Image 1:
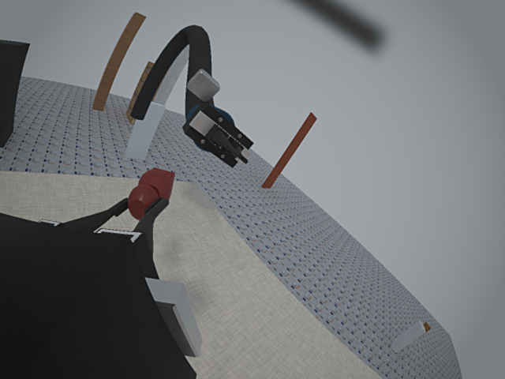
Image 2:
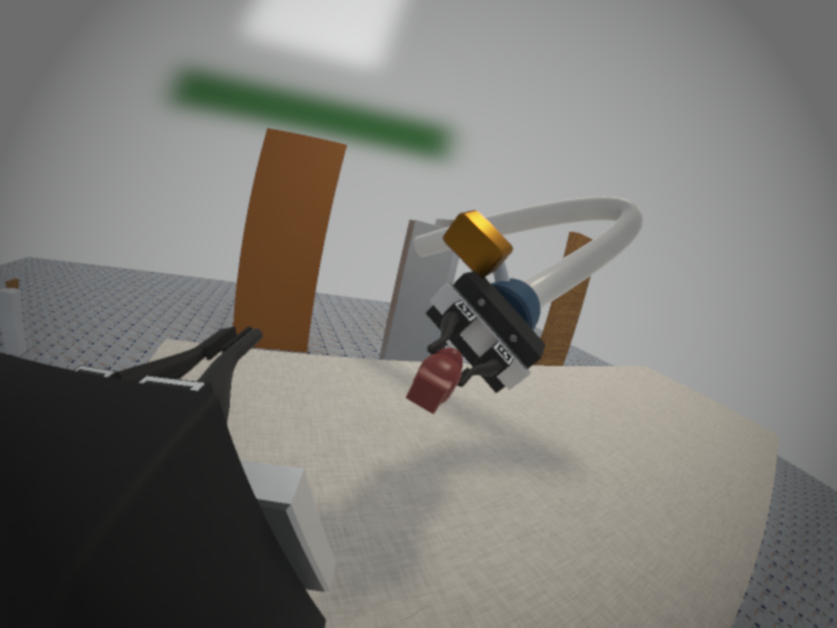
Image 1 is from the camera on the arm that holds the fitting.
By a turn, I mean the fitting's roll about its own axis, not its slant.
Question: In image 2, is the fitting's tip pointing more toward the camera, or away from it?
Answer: Toward
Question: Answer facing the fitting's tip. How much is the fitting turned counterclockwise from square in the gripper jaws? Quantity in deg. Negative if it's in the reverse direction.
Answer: 19
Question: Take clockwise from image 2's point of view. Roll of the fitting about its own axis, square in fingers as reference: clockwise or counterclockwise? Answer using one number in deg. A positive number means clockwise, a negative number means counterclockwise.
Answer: -19
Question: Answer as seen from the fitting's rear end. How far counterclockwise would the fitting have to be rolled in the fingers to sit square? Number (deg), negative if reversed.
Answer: 19
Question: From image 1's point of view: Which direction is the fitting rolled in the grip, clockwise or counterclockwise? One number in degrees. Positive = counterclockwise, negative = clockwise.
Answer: -19
